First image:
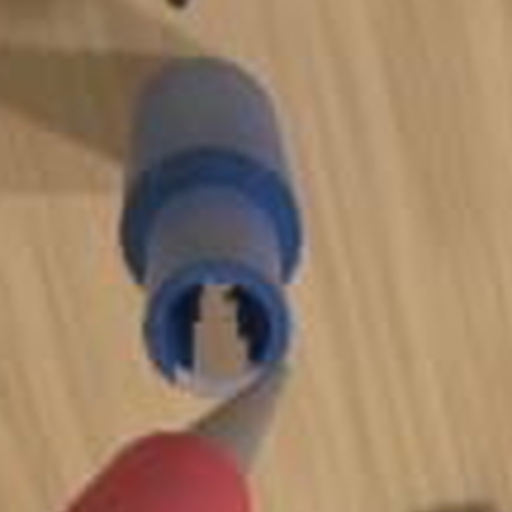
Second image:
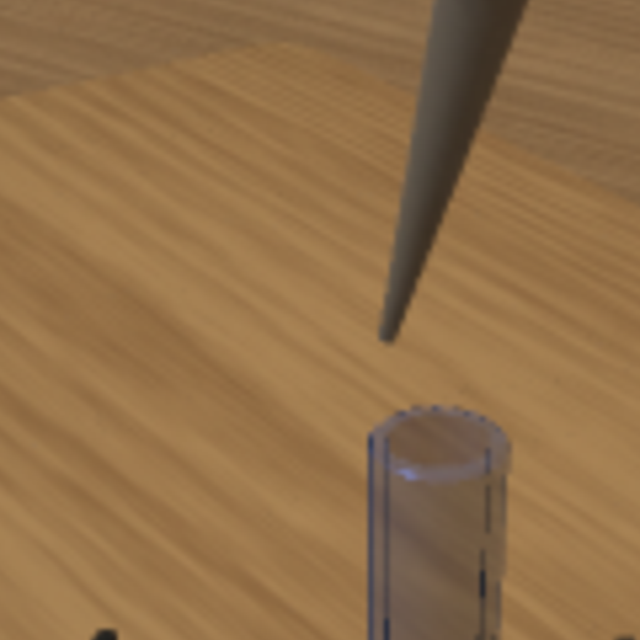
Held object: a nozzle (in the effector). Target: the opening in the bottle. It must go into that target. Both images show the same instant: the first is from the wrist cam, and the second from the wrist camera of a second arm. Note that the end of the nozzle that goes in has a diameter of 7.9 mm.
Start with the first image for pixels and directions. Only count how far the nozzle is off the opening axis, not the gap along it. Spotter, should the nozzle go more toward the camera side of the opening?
Yes
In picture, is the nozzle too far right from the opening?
Yes
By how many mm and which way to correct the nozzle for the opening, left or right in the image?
5.2 mm left
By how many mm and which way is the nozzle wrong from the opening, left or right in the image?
5.2 mm right
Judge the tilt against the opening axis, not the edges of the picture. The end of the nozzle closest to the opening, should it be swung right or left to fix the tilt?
It should be swung left.
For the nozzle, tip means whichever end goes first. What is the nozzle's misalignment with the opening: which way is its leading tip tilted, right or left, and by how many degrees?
Right, 15 degrees
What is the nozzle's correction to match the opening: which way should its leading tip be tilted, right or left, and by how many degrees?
Left, 15 degrees
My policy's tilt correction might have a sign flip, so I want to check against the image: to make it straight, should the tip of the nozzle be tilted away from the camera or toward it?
The tip should be tilted toward the camera.
